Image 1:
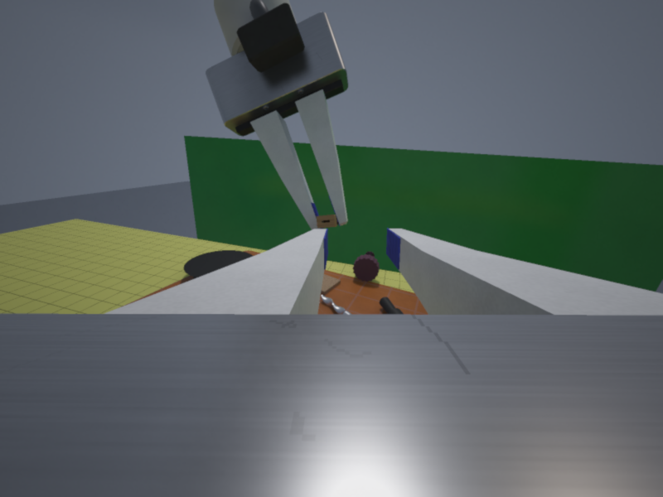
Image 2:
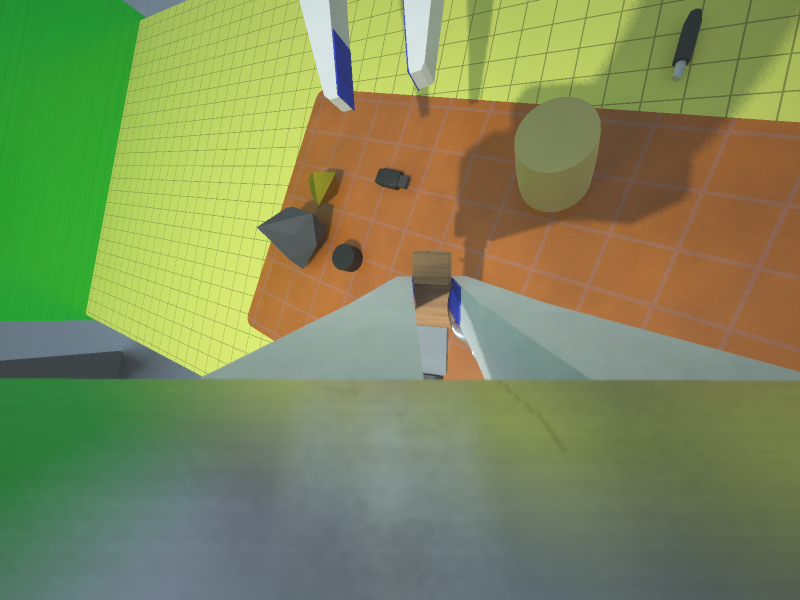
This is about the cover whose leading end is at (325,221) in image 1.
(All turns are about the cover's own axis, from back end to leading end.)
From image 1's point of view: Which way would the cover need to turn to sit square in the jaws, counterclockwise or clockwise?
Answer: counterclockwise
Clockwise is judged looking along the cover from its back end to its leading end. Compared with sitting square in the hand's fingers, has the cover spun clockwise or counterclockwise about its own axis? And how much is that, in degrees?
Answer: counterclockwise, 15°
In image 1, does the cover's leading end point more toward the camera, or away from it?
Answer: toward
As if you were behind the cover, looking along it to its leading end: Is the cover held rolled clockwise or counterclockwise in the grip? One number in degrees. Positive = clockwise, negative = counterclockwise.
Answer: -15
